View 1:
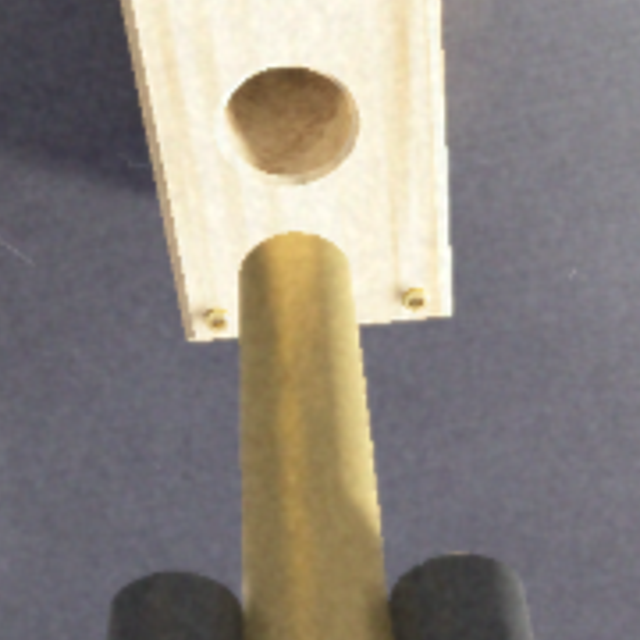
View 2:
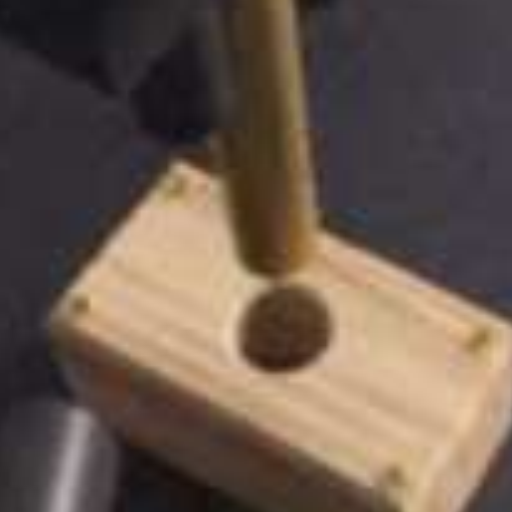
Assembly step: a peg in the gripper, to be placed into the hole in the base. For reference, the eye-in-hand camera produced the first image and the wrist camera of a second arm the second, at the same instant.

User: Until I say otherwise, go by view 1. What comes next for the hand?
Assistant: Move the peg 2.2 mm towards the camera. Then push it straight in.
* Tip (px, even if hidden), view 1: [294, 272]
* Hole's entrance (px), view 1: [287, 126]
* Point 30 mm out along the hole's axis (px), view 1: [296, 261]
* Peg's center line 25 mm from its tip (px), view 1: [303, 414]
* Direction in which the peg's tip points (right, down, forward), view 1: [-0.03, -0.64, 0.77]
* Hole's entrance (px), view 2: [280, 327]
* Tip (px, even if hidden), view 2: [275, 246]
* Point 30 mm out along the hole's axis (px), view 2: [265, 236]
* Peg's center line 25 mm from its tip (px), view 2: [261, 155]
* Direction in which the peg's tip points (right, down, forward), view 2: [-0.01, 0.60, 0.80]
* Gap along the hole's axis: 29.3 mm
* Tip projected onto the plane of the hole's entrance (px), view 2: [289, 335]
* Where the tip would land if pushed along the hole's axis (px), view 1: [286, 140]
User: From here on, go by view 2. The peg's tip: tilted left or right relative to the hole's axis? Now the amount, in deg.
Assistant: 0°
